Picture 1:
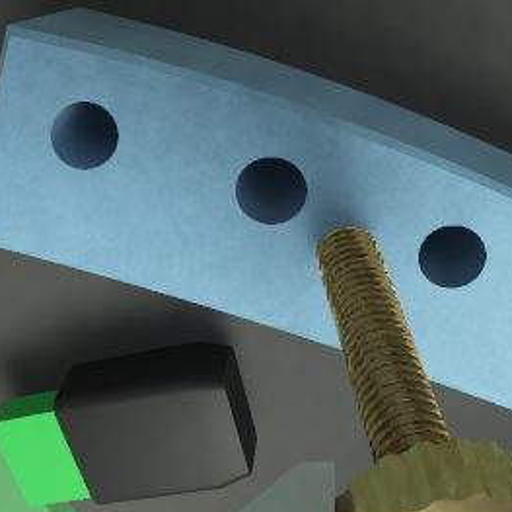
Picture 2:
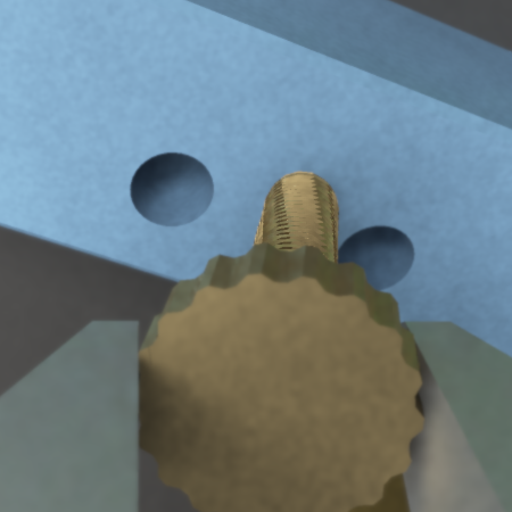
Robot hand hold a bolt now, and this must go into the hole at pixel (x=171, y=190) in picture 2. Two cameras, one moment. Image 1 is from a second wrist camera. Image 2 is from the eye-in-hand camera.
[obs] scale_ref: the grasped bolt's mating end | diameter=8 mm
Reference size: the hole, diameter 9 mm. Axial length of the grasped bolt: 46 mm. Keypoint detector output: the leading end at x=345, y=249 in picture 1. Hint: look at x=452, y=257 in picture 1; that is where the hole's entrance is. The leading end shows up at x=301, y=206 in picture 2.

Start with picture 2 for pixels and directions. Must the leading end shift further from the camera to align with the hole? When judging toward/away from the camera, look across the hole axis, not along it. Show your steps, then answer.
Picture 2: leading end at x=301, y=206, hole at x=171, y=190
Picture 1: leading end at x=345, y=249, hole at x=452, y=257
Let g be the gap along the axis, d the offset away from picture 2's camera, and s the offset to the right in picture 2
s ≈ 13.4 mm
In picture 2 it looks 2.4 mm out along the axis: 0.5 g + 0.86 d - 0.11 s = 2.4
In picture 1 it looks -5.4 mm out along the axis: 0.39 g - 0.9 d - 0.18 s = -5.4
Solving: g = 1.2 mm, d = 3.8 mm
Answer: No
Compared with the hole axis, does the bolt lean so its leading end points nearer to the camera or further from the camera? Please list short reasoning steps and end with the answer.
If it were straight, the bolt would be seen about 32° from end-on
It's seen about 17° from end-on
Its rear end leans 32 - 17 = 15° nearer to the camera, so its leading end points further from the camera
Answer: Further
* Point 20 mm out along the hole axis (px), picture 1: x=476, y=326
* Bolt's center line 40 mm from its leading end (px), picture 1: x=428, y=502
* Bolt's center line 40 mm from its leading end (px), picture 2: x=278, y=369
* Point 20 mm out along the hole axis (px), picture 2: x=177, y=301
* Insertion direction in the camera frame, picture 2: [-0.02, -0.66, 0.76]
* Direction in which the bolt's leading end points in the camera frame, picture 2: [0.17, -0.45, 0.88]
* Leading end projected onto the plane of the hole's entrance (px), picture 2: x=299, y=200
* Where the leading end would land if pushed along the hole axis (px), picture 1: x=345, y=246
